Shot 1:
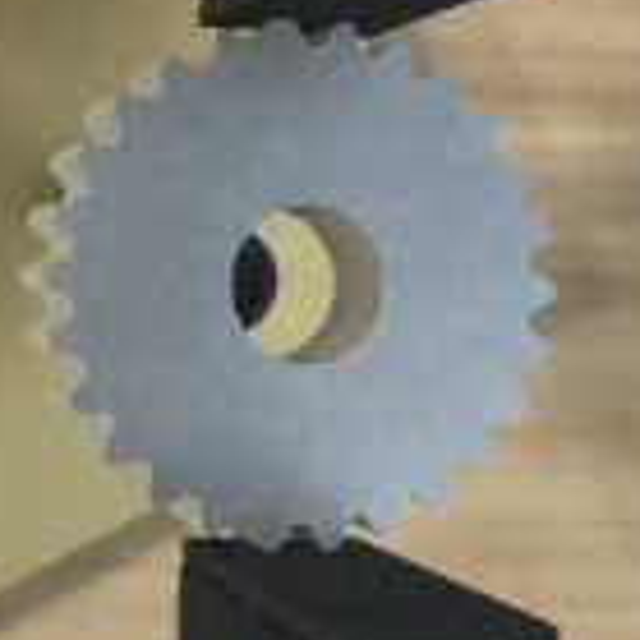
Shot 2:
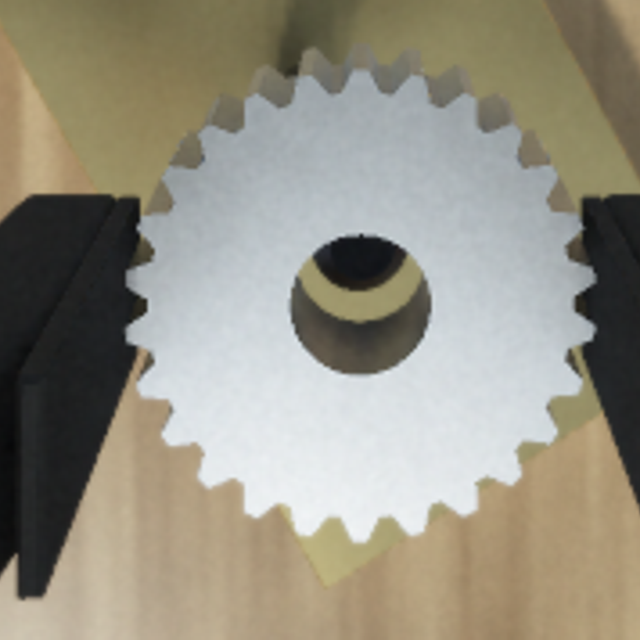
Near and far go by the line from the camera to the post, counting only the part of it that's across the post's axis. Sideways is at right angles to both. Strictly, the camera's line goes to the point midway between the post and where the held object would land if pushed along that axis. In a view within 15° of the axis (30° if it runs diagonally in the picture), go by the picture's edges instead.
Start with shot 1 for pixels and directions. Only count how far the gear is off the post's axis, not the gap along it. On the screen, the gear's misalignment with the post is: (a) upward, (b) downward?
(a) upward
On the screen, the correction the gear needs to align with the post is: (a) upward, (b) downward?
(b) downward
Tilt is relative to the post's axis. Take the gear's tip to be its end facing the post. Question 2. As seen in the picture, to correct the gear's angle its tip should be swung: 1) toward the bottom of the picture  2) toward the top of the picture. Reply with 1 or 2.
2
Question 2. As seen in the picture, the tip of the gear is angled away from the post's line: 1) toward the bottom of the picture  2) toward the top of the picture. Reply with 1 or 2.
1
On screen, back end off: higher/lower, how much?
Higher, 6.8°
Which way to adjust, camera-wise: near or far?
Near.
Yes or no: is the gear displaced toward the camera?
No
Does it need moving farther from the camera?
No.
